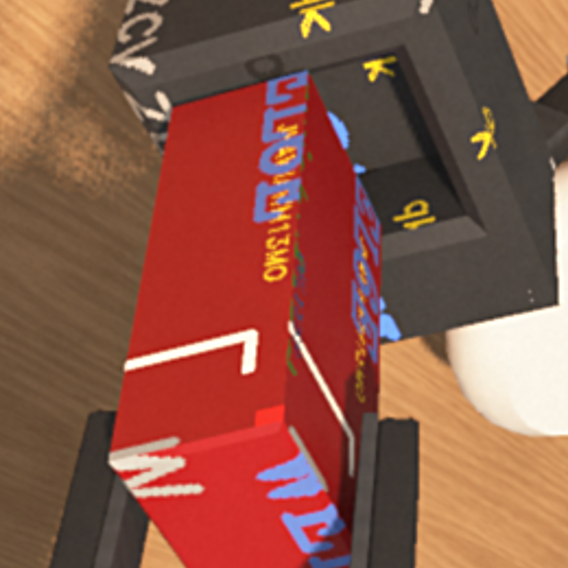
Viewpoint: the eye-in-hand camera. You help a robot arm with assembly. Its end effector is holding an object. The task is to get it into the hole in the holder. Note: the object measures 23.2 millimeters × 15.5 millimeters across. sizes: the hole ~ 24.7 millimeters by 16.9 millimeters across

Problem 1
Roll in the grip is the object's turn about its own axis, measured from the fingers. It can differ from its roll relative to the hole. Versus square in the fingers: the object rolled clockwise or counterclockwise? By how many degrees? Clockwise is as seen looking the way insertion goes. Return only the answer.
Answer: counterclockwise, 18°

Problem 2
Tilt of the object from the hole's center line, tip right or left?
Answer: left

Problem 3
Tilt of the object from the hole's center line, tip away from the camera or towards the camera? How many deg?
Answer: away, 1°

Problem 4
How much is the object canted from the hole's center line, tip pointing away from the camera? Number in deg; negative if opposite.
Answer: 1

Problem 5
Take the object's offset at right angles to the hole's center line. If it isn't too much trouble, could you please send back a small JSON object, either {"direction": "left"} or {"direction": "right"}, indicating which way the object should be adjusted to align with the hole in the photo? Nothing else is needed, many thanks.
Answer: {"direction": "right"}

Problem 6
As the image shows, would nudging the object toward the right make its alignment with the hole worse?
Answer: No

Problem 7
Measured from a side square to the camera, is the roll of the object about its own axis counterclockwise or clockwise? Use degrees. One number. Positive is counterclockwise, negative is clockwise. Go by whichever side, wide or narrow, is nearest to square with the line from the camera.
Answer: 26

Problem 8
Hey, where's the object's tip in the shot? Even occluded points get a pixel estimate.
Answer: (280, 165)

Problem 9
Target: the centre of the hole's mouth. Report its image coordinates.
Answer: (360, 166)

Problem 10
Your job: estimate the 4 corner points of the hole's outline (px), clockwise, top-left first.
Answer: (246, 101), (393, 63), (467, 227), (331, 259)

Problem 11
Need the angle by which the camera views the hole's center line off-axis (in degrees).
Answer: 41°

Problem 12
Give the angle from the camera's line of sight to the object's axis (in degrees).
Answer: 40°

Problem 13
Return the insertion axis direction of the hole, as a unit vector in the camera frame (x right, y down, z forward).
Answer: [0.01, -0.67, 0.74]

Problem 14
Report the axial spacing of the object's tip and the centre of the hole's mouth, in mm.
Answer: 1.1 mm

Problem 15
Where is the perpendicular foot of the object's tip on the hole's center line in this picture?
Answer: (359, 173)

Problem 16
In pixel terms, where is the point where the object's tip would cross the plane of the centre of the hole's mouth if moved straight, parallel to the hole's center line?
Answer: (281, 159)
